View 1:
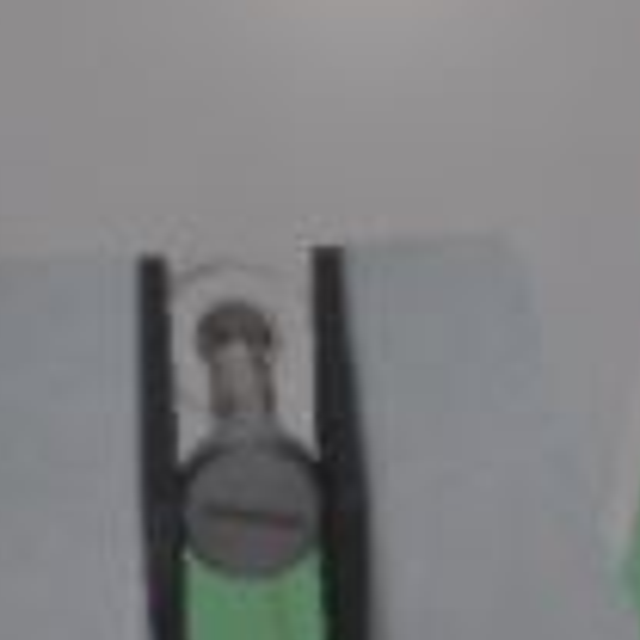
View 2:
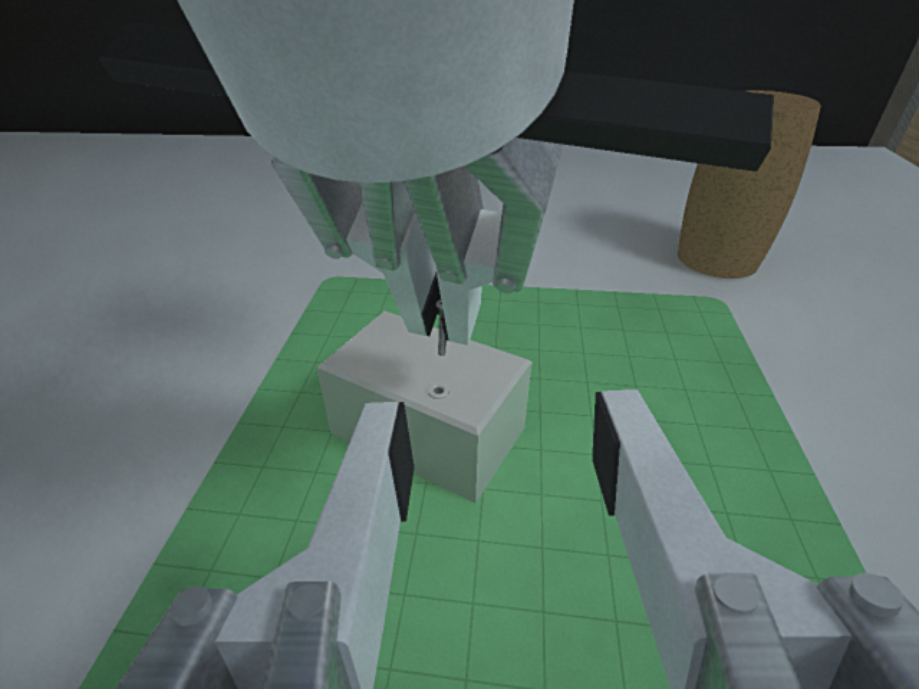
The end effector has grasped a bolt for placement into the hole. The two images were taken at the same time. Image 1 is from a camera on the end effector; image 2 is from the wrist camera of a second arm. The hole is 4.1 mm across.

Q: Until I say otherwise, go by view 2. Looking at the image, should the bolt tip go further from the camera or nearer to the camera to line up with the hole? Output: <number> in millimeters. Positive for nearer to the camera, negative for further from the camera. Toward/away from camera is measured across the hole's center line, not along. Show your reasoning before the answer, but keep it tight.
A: Tip at [441, 353], hole at [438, 389]
Gap along the axis ≈ 17.1 mm
Pushed straight in, it lands at [442, 387]
Its miss has a component of 1.6 px further from the camera
Scale that way ≈ 1.74 px/mm
Offset = 1.6 / 1.74 = 0.9 mm
Answer: 0.9
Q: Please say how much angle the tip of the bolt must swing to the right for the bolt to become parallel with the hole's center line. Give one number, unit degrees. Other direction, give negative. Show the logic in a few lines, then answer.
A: Tip at [441, 353]
20 mm back along its center line: [443, 311]
If it were straight, that would be at [440, 308]
The difference has a component of 2.3 px to the right
At about 2.9 px/mm, that's 2.3 / 2.9 = 0.8 mm
Its tail end leans asin(0.8 / 20) = 2° that way, so its tip points to the left
Answer: 2
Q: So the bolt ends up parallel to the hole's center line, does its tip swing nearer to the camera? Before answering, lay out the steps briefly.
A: If it were straight, the bolt would be seen about 51° from end-on
It's seen about 46° from end-on
Its tail end leans 51 - 46 = 5° nearer to the camera, so its tip points further from the camera
Answer: yes
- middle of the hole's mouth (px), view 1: [231, 341]
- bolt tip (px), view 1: [240, 370]
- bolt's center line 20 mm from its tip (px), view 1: [250, 489]
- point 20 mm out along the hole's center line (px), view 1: [209, 413]
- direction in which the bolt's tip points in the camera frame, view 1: [0.09, -0.10, 0.99]
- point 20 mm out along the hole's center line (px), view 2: [437, 349]
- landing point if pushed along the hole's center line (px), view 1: [256, 313]
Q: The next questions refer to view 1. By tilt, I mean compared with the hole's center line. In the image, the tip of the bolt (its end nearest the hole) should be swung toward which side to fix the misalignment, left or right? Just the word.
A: right
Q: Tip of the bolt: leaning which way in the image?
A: Left
